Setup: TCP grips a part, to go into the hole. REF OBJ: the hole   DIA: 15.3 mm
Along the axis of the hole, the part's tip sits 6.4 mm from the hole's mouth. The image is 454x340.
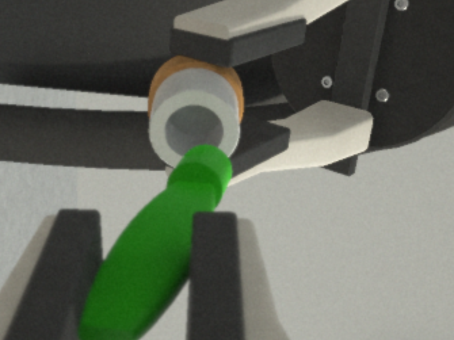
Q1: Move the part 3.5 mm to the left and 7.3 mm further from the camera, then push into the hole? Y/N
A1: No. That move goes the wrong way. Tilt the part's rear end 10 degrees to the right and 12 degrees further from the camera, pivoting on its tip. Shift the part 3.5 mm to the left and 7.3 mm nearer to the camera. Then slide it straight in.
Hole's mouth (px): [193, 132]
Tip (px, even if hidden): [206, 169]
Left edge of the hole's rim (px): [164, 131]
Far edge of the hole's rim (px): [193, 158]
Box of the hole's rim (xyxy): [164, 105, 223, 158]
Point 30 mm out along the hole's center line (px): [190, 191]
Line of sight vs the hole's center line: 26 degrees
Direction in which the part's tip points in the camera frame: [0.26, -0.34, 0.90]
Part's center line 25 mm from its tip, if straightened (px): [205, 222]
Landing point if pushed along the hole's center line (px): [206, 157]
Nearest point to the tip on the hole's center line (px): [193, 143]
